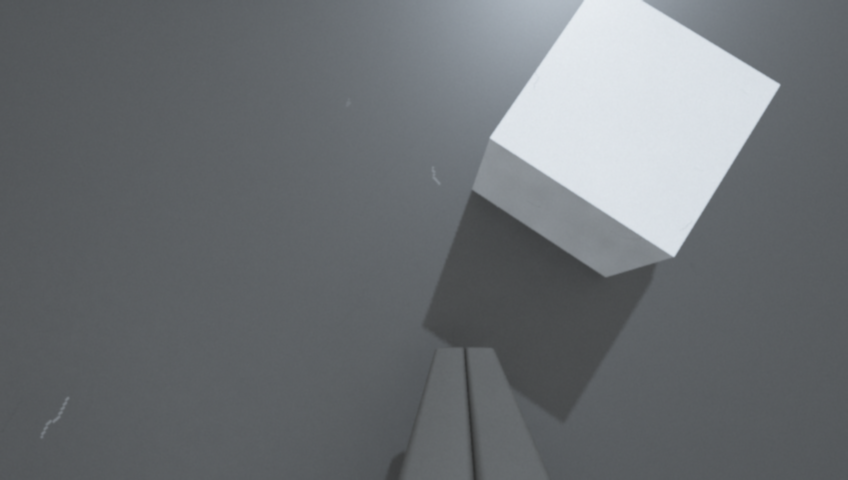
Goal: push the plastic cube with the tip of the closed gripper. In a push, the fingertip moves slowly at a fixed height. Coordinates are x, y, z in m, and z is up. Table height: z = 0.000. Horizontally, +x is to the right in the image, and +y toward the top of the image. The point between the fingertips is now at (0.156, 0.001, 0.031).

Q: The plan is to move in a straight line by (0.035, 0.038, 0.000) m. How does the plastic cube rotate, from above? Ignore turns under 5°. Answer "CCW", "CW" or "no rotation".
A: CCW
